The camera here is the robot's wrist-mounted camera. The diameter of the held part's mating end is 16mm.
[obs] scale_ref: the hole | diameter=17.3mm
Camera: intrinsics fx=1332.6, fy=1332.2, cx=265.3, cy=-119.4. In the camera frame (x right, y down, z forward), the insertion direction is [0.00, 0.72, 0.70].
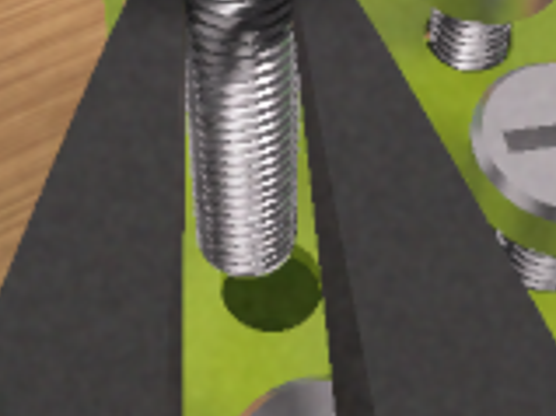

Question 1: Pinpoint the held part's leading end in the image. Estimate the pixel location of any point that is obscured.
(246, 235)
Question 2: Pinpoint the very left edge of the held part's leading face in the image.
(200, 235)
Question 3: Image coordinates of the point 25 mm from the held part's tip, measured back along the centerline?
(243, 139)
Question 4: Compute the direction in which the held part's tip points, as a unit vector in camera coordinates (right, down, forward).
[0.01, 0.73, 0.69]
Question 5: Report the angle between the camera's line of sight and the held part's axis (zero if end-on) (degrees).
32
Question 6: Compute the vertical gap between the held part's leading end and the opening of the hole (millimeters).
19.9
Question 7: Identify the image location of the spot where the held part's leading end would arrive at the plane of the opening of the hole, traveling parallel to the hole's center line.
(247, 299)
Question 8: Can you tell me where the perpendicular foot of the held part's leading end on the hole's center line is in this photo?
(272, 219)
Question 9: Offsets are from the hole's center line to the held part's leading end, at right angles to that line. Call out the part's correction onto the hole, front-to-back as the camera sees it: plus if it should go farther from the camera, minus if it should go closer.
+2.8 mm
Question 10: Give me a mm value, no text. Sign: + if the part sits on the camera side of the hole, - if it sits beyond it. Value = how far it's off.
2.8
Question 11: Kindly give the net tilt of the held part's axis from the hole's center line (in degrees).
1
